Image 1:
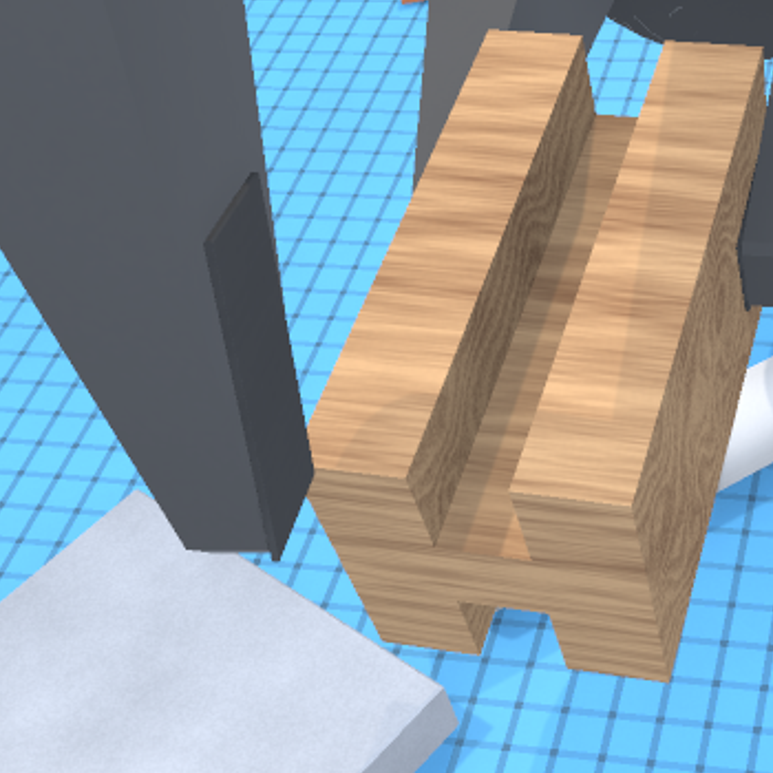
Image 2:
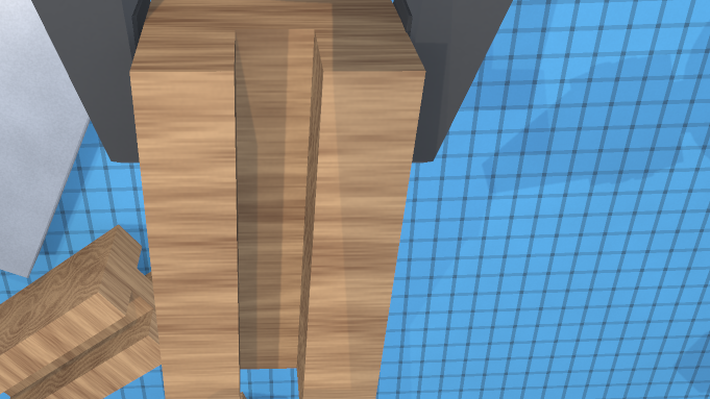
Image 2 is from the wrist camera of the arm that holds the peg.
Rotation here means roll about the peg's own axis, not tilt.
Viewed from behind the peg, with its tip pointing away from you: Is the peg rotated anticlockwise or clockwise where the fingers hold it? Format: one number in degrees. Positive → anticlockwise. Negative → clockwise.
2
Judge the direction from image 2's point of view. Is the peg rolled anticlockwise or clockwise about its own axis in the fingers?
Anticlockwise
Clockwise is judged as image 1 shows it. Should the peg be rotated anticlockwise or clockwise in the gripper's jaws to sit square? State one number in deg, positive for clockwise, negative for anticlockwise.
-2
